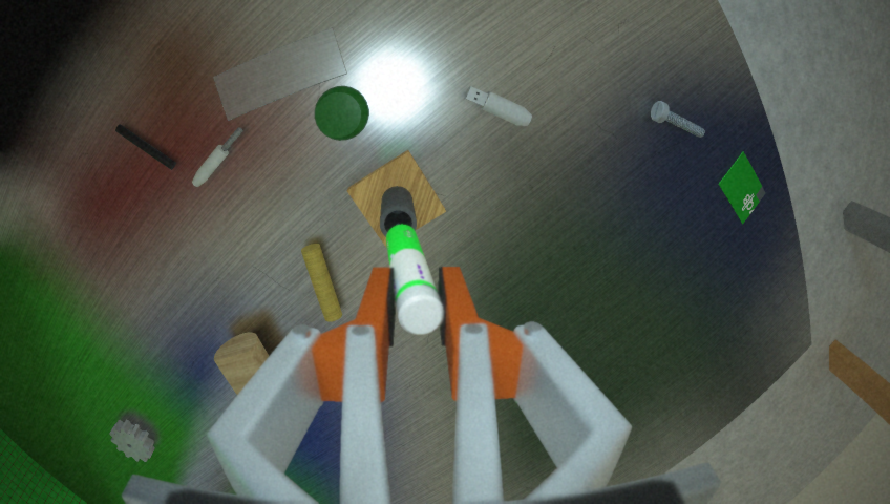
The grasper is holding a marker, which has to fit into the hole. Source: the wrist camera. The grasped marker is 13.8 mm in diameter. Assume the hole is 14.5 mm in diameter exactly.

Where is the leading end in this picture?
[397, 224]

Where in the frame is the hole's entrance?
[398, 223]

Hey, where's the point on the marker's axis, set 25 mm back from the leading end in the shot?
[402, 242]

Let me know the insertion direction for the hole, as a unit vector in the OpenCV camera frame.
[-0.12, -0.38, 0.92]

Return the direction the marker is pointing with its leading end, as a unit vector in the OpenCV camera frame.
[-0.18, -0.37, 0.91]

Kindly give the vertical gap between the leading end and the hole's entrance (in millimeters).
12.7

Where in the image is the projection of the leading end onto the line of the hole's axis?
[398, 232]

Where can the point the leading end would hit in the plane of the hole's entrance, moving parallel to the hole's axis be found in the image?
[397, 216]

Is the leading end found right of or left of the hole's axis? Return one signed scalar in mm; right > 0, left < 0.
-0.2

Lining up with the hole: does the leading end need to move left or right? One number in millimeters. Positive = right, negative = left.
0.2

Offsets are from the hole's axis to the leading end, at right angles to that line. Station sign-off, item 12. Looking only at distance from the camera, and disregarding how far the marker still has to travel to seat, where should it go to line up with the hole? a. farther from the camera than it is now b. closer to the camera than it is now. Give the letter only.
a

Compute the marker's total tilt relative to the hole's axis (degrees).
4
